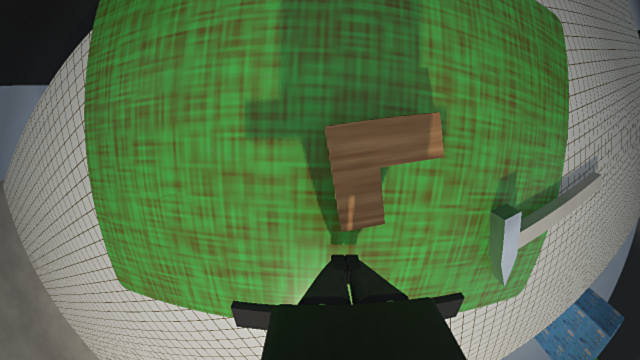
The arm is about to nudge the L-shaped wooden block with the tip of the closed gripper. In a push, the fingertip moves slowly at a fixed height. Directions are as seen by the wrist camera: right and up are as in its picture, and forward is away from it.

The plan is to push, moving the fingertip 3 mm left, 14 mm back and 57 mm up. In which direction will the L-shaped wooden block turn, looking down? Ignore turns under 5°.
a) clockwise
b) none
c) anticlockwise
a
